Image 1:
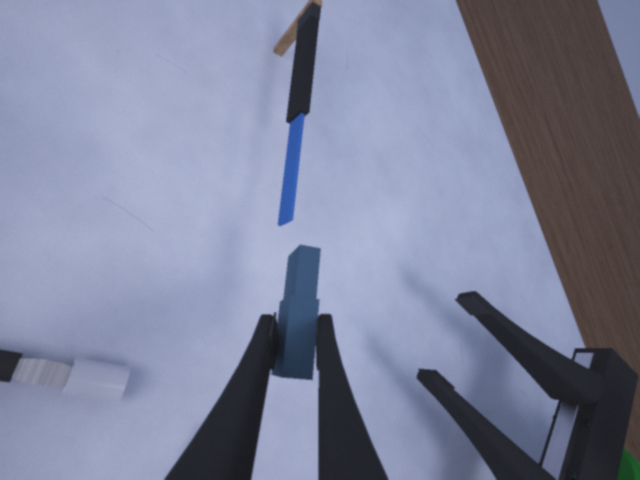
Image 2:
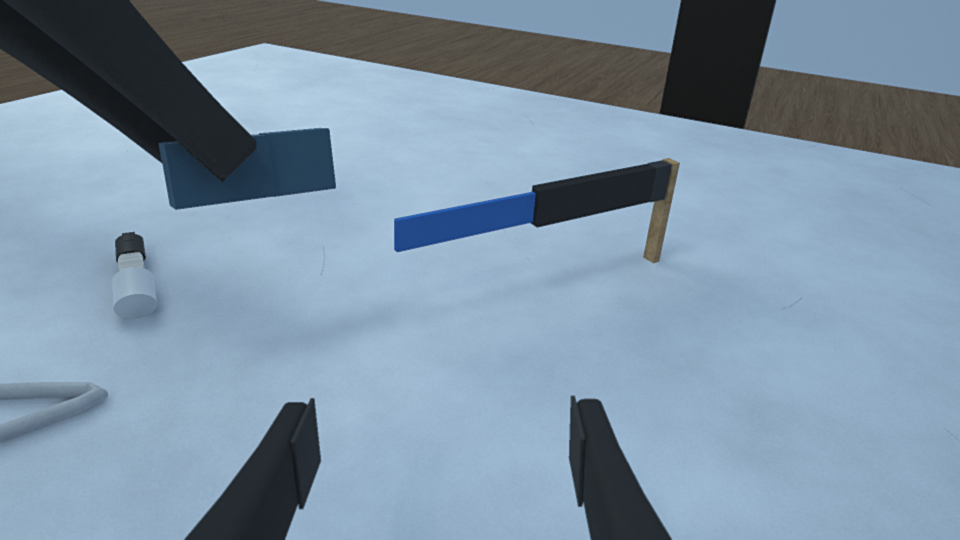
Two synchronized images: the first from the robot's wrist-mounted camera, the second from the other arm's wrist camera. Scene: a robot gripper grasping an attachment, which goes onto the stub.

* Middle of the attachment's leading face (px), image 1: (303, 252)
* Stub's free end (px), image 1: (285, 223)
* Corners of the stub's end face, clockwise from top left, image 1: (278, 225), (289, 220), (291, 221), (280, 226)
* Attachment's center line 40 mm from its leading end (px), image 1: (293, 350)
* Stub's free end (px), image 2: (394, 235)
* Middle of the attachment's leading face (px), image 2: (328, 158)
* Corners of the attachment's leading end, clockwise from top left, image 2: (320, 127), (329, 128), (336, 188), (327, 186)
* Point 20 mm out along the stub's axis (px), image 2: (342, 246)
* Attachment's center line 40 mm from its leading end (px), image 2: (201, 172)
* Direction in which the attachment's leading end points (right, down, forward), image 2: [0.85, -0.19, 0.49]
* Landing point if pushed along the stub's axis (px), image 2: (388, 149)
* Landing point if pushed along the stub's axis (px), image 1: (308, 204)
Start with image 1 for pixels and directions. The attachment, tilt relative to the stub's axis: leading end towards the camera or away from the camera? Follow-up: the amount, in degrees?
Away, 2°
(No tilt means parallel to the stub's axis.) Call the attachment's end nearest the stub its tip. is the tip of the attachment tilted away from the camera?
yes
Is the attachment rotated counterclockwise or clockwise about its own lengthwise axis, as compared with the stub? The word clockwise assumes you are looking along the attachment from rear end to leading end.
Counterclockwise
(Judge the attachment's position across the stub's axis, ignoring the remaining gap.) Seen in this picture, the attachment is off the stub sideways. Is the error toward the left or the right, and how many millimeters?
Toward the right, 10.0 mm
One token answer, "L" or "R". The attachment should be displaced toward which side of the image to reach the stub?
L
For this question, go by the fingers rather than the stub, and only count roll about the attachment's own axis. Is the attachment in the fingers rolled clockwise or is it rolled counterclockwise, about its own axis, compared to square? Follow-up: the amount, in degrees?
Clockwise, 19°
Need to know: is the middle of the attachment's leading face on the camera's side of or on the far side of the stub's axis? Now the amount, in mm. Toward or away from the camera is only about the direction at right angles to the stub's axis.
Camera's side, 29.5 mm
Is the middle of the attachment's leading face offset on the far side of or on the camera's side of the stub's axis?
Camera's side
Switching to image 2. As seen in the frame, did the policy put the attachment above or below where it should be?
Above
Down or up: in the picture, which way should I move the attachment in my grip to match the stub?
down
